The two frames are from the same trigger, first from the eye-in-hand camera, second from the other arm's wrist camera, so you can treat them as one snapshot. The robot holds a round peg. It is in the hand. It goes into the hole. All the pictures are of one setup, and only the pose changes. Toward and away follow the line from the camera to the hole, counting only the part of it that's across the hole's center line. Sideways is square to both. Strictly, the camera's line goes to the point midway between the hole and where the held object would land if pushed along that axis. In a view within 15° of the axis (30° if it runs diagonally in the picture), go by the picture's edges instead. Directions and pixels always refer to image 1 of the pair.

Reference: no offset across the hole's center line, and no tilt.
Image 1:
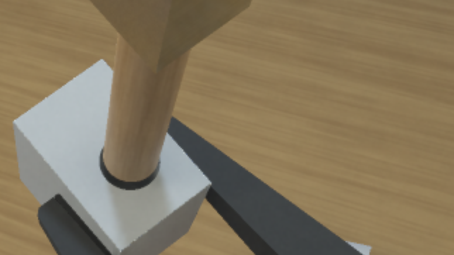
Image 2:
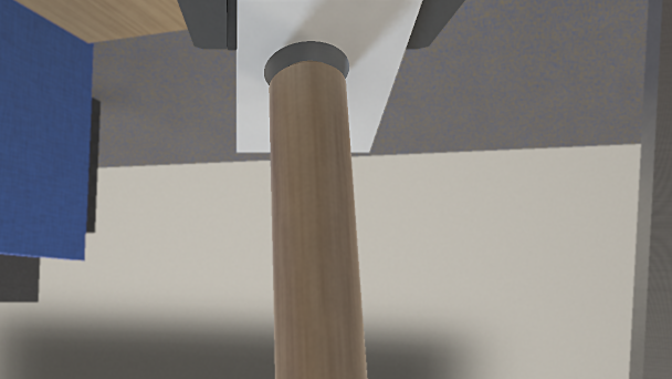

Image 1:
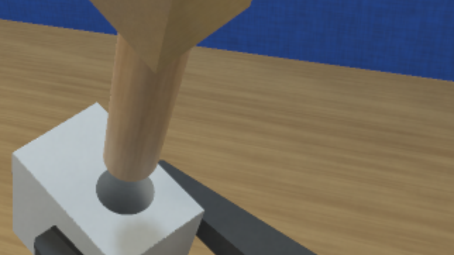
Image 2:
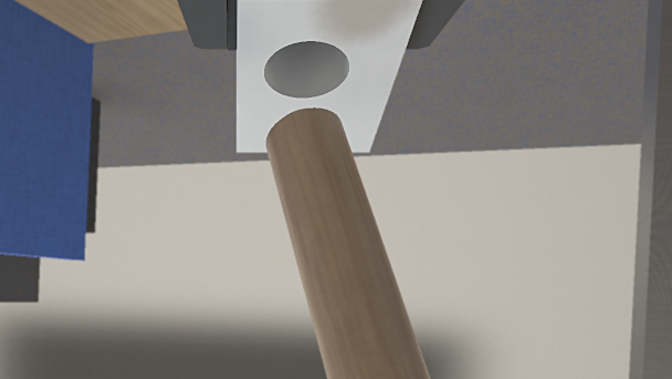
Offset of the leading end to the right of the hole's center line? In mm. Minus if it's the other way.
0
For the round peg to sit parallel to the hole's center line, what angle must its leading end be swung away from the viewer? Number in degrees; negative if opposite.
-13

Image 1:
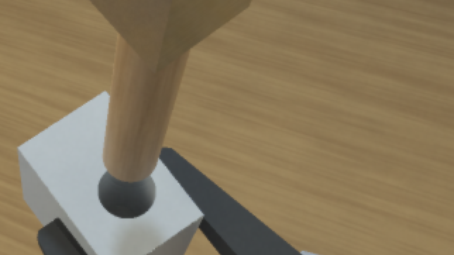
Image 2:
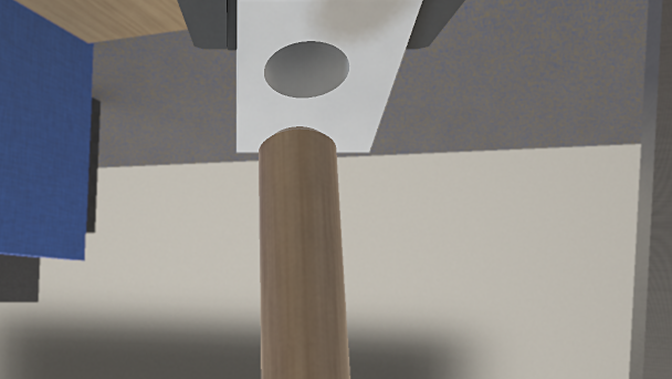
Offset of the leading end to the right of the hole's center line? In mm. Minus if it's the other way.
-1
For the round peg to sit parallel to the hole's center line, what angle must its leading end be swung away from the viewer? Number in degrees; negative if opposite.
0

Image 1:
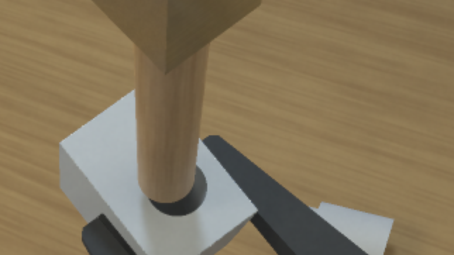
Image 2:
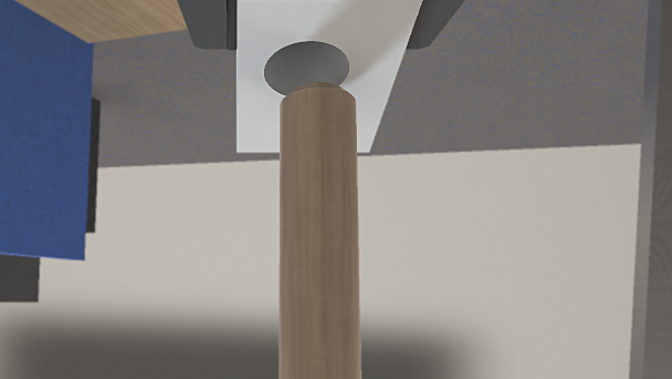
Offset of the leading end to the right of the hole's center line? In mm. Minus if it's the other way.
-3
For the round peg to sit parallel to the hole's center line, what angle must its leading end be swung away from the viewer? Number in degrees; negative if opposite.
6

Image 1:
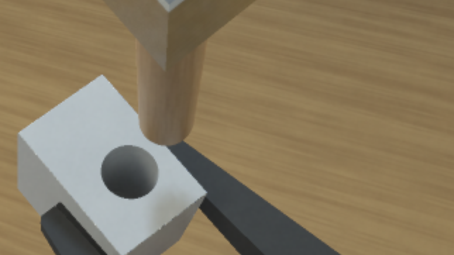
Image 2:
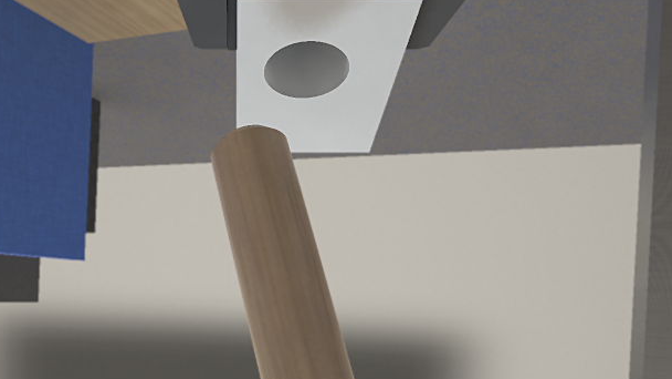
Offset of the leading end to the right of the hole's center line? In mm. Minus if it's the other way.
4
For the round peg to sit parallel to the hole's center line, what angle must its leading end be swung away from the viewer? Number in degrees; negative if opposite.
-10

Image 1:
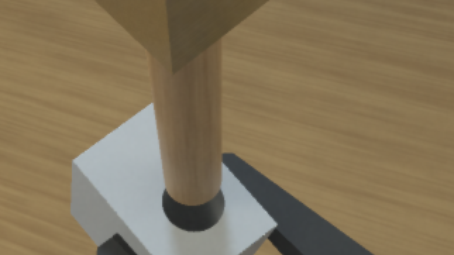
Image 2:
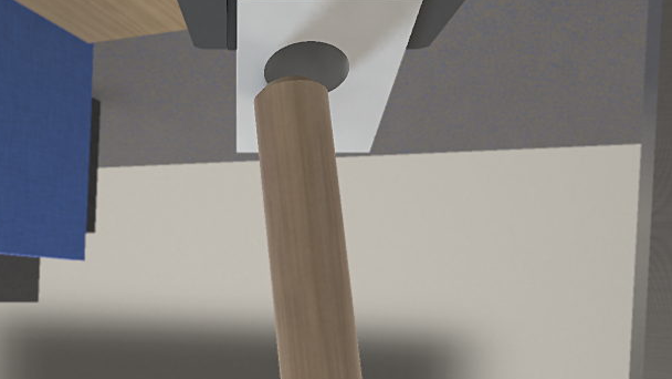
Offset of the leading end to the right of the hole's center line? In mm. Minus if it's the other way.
-2
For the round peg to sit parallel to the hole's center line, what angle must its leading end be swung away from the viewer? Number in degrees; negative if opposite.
0
